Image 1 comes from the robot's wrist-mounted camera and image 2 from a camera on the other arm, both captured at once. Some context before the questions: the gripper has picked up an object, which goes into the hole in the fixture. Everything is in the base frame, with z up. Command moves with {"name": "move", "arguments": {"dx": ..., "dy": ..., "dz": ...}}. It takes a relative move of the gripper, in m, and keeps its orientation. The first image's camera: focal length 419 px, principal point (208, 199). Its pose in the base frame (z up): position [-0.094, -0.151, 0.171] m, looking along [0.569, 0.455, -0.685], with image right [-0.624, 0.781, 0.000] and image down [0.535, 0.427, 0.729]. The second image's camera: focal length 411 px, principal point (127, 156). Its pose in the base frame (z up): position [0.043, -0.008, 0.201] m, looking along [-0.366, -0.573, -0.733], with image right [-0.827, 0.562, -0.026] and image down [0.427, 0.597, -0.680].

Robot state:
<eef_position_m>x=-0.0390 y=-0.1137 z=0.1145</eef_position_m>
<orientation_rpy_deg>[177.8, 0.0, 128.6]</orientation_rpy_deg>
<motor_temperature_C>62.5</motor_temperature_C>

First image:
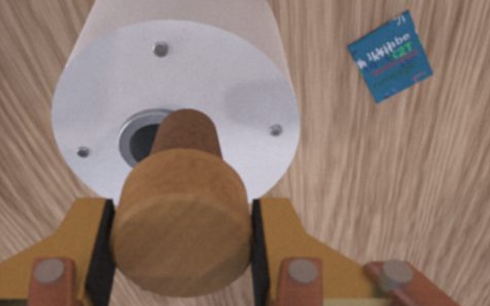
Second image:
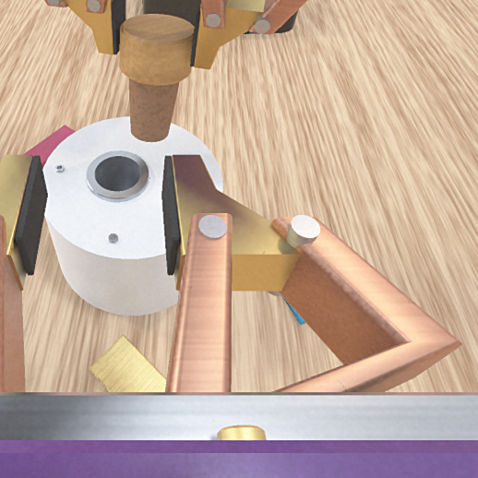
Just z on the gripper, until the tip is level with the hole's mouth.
{"name": "move", "arguments": {"dx": 0.0000, "dy": 0.0000, "dz": -0.0133}}
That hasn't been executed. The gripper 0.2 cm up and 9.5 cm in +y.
{"name": "move", "arguments": {"dx": 0.0000, "dy": 0.0950, "dz": 0.0020}}
